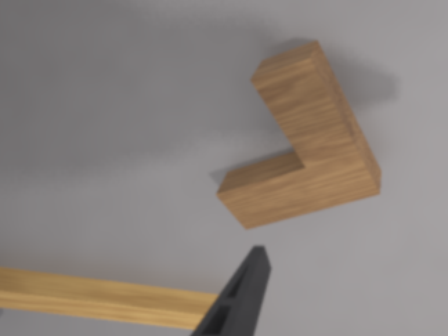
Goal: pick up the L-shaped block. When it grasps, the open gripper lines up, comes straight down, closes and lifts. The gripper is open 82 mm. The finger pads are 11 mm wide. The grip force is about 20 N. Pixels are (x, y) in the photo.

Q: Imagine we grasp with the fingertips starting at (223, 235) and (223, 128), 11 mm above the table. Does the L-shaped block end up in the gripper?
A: No
